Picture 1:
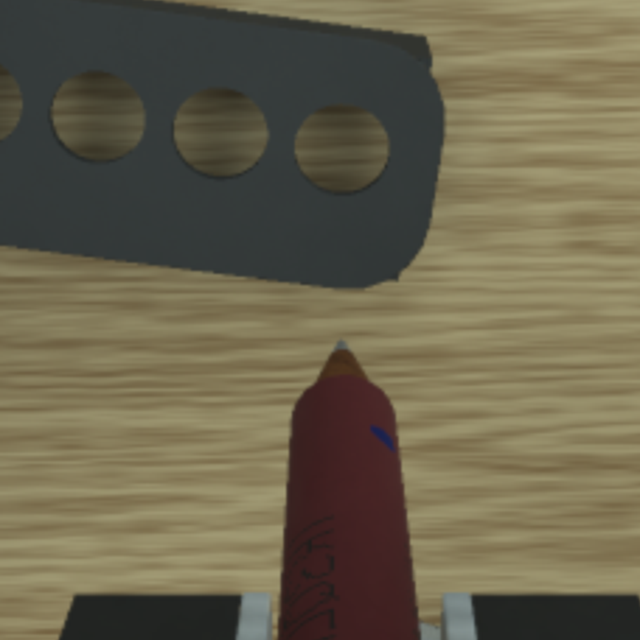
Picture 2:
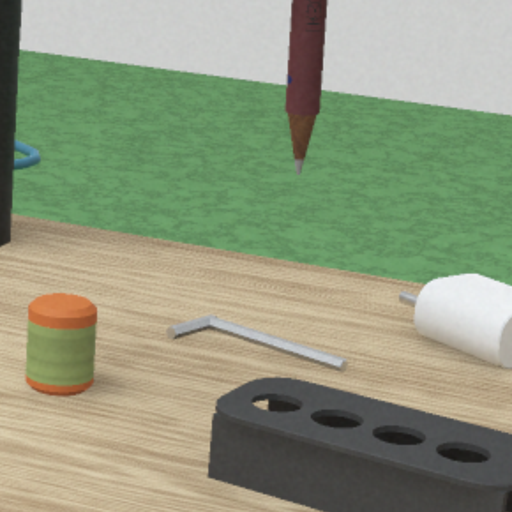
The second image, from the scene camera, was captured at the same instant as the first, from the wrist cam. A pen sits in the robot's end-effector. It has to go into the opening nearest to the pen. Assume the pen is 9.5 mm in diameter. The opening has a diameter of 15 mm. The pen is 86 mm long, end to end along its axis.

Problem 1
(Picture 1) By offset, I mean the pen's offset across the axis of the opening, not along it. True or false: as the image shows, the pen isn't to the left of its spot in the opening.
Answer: True
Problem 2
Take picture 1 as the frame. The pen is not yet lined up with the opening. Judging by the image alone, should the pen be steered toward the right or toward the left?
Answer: Toward the left
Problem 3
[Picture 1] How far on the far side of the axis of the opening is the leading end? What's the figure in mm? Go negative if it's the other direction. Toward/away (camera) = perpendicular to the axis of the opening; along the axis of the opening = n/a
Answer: 2
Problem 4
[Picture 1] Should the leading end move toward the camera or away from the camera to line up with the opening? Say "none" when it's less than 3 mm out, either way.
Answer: none
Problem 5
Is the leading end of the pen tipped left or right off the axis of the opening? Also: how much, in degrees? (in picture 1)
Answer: 1° left
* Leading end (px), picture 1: (341, 344)
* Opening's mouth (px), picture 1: (341, 150)
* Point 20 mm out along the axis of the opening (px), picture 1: (340, 189)
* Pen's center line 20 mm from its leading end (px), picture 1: (343, 437)
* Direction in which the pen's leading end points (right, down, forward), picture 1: [-0.02, -0.19, 0.98]
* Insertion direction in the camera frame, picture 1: [0.00, -0.21, 0.98]
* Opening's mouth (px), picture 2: (277, 402)
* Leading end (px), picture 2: (298, 174)
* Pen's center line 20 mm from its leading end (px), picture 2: (303, 102)
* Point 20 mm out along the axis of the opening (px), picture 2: (283, 336)
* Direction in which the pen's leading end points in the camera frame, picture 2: [-0.04, 0.94, 0.33]
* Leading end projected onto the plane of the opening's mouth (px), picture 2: (277, 400)
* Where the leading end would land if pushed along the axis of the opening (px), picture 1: (346, 162)
